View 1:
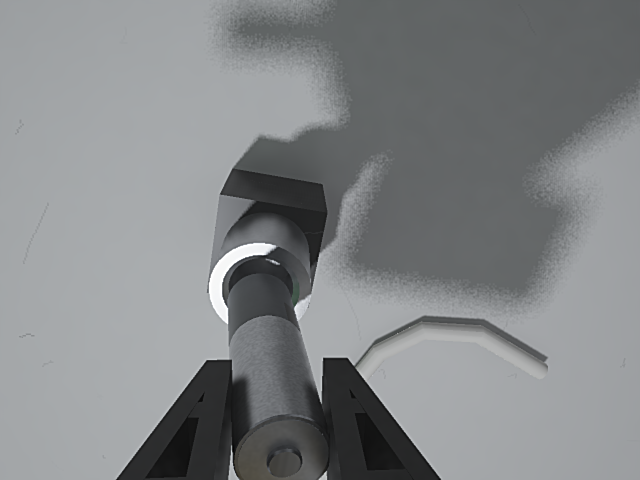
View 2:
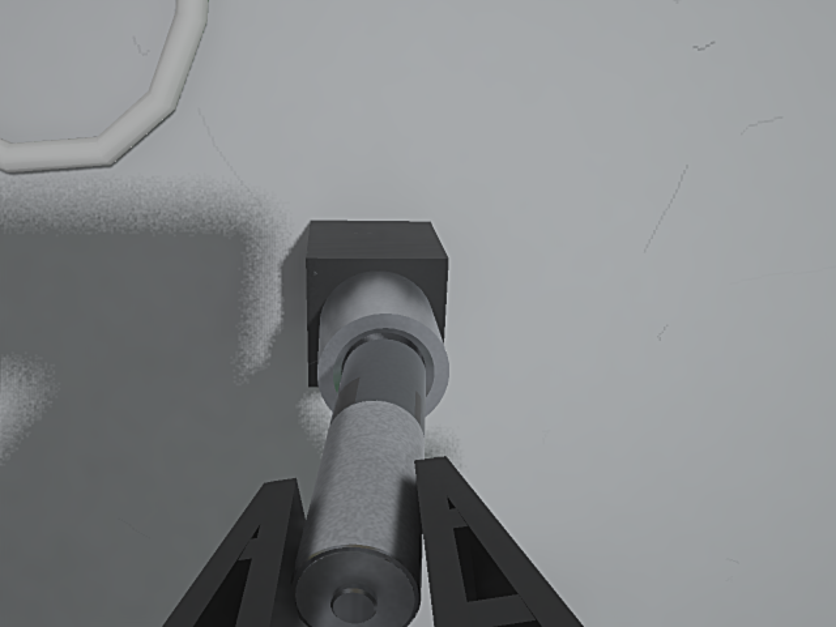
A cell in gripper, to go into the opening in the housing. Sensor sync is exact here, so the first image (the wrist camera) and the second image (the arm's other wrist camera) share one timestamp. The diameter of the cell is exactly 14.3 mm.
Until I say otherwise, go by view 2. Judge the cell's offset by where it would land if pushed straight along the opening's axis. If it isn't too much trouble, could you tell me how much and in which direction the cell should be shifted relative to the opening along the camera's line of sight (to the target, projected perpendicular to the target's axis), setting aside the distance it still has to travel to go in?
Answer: 1.4 mm away from the camera
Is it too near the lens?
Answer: Yes
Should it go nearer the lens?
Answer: No
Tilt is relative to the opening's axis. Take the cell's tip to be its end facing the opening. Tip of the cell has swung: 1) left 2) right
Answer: 2
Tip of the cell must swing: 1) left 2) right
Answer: 1
